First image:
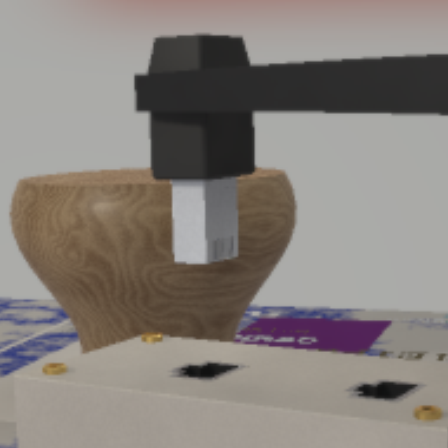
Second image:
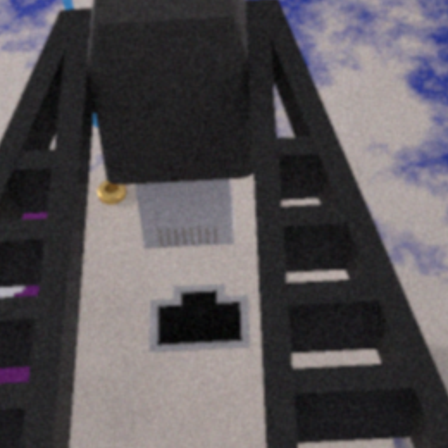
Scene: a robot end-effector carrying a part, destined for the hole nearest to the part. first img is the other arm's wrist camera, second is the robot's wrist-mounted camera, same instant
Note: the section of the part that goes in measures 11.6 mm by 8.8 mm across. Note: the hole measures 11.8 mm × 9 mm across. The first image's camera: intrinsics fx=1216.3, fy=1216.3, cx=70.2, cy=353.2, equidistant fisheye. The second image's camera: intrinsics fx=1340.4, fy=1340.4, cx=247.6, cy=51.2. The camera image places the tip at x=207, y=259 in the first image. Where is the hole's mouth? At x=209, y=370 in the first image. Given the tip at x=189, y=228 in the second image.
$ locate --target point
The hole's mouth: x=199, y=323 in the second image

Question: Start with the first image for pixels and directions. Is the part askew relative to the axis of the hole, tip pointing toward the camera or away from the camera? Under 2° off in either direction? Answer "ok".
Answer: ok

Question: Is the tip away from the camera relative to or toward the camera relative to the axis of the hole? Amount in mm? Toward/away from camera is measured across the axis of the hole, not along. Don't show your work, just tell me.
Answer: 0.0 mm
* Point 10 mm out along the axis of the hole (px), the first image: x=208, y=317
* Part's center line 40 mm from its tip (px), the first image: x=199, y=37
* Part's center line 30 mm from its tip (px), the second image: x=170, y=58
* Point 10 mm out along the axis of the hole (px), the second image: x=194, y=278
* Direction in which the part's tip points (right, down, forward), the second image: [0.04, 0.74, 0.67]
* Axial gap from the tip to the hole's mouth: 20.5 mm
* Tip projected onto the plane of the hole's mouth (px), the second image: x=199, y=323
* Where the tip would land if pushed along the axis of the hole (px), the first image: x=209, y=370
